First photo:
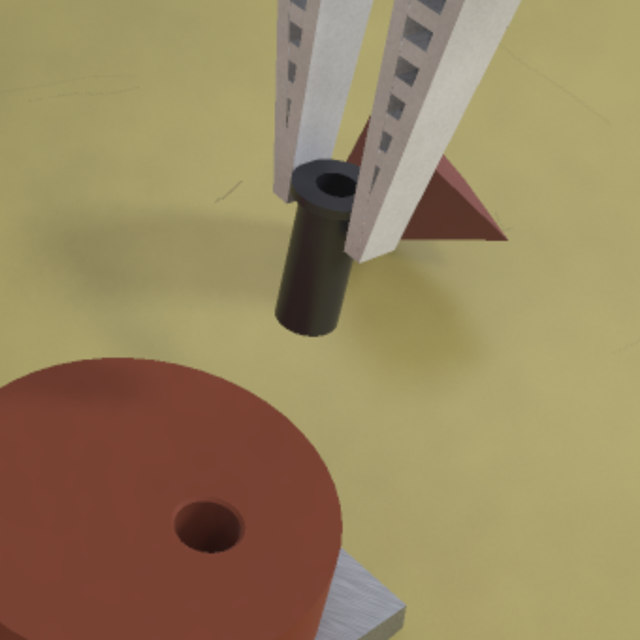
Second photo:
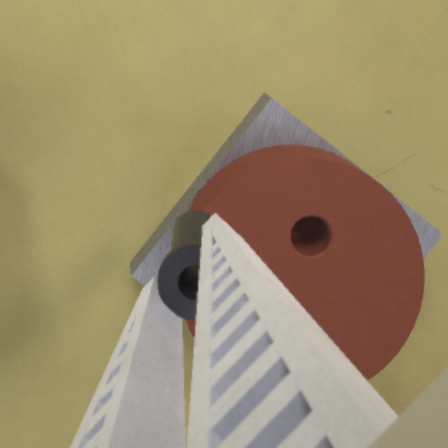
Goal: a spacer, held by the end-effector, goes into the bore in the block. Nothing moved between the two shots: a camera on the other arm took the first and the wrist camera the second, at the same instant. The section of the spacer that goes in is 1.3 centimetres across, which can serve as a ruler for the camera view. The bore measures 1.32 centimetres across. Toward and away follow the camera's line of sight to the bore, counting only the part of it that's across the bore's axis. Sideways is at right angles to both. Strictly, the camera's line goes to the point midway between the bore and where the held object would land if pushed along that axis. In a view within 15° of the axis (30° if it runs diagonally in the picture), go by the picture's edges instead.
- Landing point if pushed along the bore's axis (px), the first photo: (287, 400)
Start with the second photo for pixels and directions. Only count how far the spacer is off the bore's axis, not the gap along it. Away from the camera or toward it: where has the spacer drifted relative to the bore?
Toward it
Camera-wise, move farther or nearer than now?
Farther
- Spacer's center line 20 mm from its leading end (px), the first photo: (325, 236)
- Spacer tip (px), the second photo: (195, 232)
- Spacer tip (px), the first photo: (306, 316)
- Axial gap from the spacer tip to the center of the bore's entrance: 23.9 mm
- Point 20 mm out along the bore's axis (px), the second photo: (328, 261)
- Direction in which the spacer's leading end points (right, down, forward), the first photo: [-0.12, 0.76, 0.64]
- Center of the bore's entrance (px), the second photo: (311, 236)
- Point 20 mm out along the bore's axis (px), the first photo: (221, 453)
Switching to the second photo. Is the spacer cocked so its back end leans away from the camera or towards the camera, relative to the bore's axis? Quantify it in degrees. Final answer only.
1° towards
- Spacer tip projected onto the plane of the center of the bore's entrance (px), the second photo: (191, 206)
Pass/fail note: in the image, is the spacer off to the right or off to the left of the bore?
Off to the left
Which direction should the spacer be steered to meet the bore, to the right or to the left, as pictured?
It should be steered to the right.
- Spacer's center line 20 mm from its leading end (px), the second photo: (195, 261)
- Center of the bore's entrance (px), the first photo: (207, 524)
